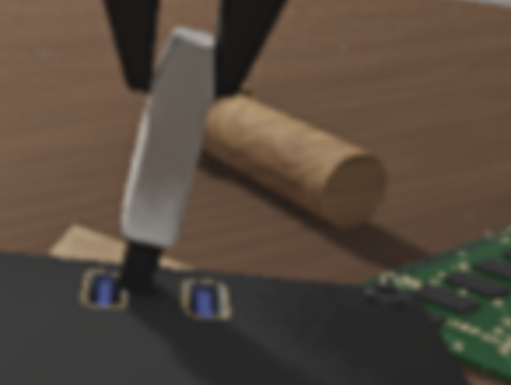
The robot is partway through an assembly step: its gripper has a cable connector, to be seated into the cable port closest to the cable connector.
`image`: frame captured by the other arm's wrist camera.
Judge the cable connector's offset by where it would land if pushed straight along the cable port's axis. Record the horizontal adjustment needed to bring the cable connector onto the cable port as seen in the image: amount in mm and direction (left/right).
4.2 mm left
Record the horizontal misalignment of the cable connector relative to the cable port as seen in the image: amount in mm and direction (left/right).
4.2 mm right
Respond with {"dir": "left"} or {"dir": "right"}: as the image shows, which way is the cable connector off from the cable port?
{"dir": "right"}
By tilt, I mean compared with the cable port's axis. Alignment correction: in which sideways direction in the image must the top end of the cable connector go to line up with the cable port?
Left
